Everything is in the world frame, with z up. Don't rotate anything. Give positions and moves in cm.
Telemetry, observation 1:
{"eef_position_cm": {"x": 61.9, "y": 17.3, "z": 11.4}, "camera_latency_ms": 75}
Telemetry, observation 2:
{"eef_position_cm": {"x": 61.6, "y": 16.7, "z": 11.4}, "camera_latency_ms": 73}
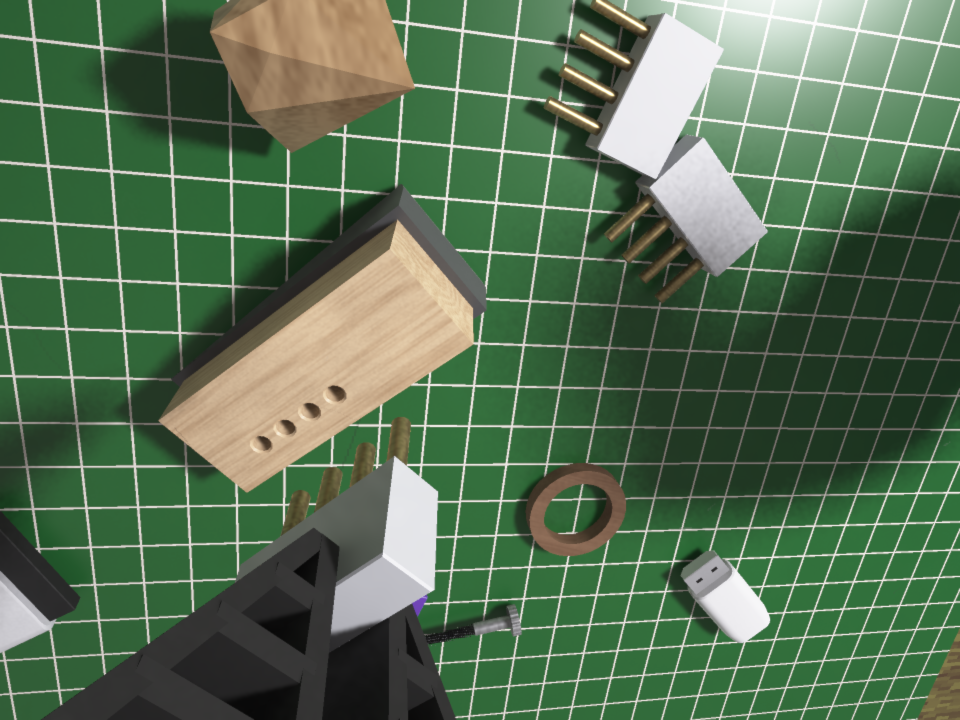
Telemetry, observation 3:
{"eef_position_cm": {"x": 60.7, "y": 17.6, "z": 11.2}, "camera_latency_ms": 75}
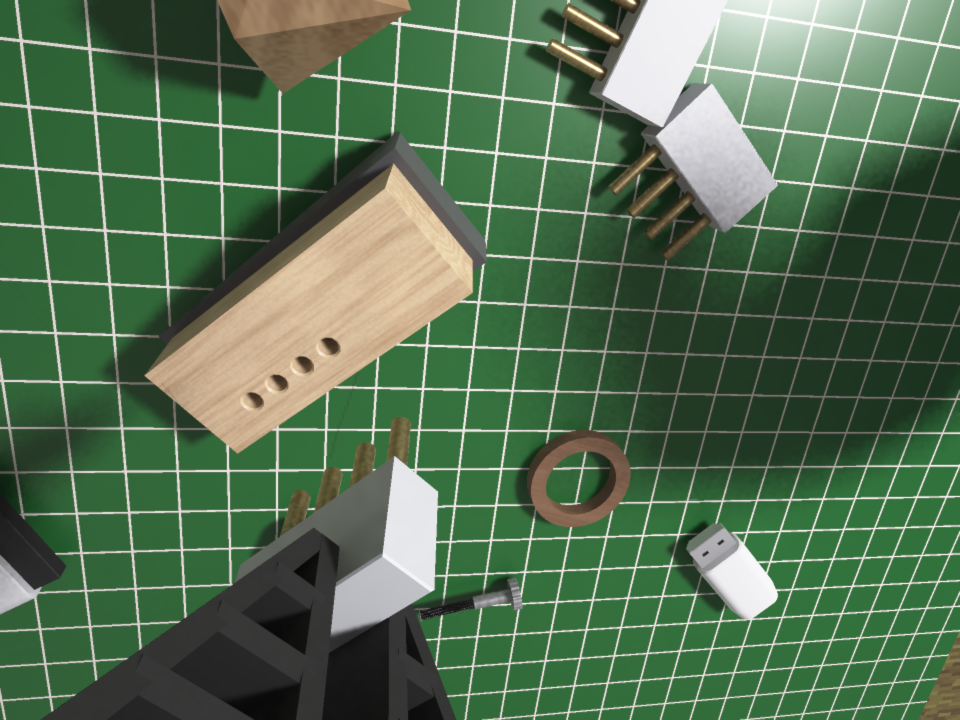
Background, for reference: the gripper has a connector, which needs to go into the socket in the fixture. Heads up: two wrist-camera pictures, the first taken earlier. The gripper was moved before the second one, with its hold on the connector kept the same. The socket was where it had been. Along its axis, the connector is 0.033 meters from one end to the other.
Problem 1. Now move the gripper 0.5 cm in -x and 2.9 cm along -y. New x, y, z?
{"x": 60.2, "y": 14.7, "z": 11.2}
